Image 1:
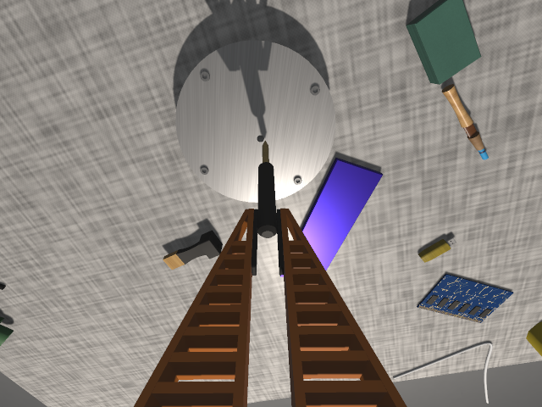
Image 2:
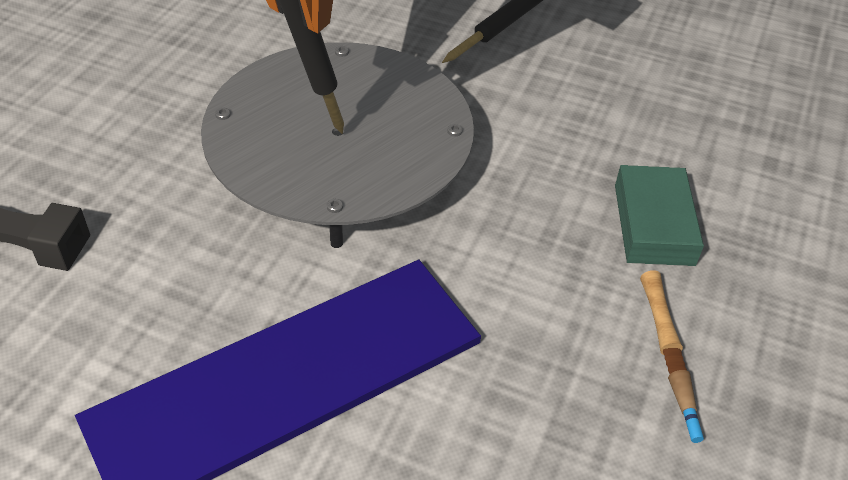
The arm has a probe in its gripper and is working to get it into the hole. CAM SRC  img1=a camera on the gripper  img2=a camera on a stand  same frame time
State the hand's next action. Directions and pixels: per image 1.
Tilt the probe's rear end 16° to the near side, pivoting on its tip. Shift the probe 3.4 mm left and 1.0 mm to the near side. Then push it straight in.
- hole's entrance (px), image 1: (260, 138)
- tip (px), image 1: (265, 140)
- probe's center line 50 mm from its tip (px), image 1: (266, 188)
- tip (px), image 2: (342, 133)
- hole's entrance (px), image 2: (338, 131)
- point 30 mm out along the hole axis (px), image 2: (335, 72)
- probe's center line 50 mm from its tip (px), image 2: (312, 51)
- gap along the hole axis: 1.8 mm
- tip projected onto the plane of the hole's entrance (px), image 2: (342, 136)
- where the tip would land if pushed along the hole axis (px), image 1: (265, 140)

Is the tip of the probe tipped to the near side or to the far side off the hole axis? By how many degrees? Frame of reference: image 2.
far side, 12°

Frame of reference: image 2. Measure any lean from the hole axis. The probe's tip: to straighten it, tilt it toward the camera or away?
Toward, by 12°.
